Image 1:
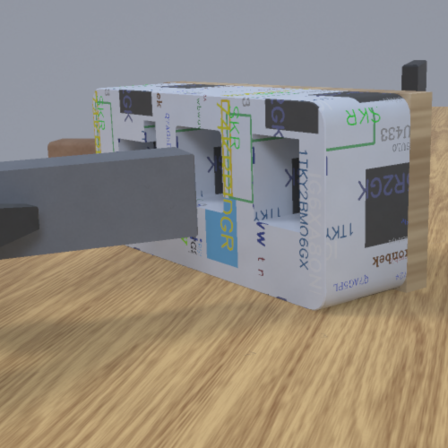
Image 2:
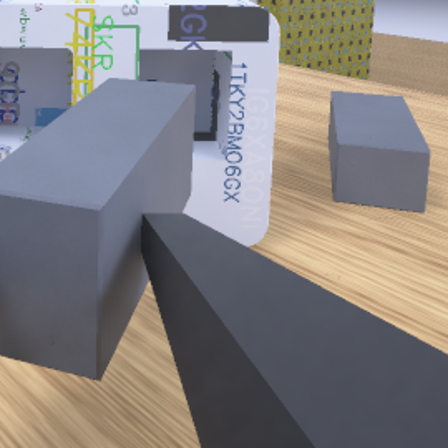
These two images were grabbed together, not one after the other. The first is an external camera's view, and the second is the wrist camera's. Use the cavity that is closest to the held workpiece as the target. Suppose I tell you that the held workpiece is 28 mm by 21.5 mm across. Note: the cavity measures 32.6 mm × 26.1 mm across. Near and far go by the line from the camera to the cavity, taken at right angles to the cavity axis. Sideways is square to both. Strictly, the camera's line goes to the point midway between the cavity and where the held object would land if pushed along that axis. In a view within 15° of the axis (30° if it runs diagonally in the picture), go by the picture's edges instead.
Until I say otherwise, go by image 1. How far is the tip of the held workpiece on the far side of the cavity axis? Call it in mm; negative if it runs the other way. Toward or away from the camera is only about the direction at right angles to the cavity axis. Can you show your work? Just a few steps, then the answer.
Image 1: leading end at (187, 190), cavity at (275, 182)
Image 2: leading end at (150, 134), cavity at (183, 104)
Let g be the gap along the axis, d the offset away from image 1's camera, and s the offset downward in image 1
s ≈ -2.0 mm
In image 1 it looks 30.7 mm out along the axis: 0.78 g + 0.62 d = 30.7
In image 2 it looks -10.7 mm across the axis (right is positive): -0.97 d - 0.26 s = -10.7
Solving: g = 30.2 mm, d = 11.6 mm
So: 11.6
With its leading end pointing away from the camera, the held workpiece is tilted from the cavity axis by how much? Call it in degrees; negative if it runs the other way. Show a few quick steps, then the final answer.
If it were straight, the held workpiece would be seen about 57° from end-on
It's seen about 74° from end-on
Its tail end leans 74 - 57 = 17° further from the camera, so its leading end points nearer to the camera
So: -17
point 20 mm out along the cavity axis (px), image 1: (230, 189)
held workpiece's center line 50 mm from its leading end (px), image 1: (42, 205)
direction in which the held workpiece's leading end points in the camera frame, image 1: [0.94, -0.13, 0.31]
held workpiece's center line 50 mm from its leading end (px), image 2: (93, 206)
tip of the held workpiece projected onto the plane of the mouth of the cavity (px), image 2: (142, 105)
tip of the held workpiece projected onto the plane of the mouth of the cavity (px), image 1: (255, 179)
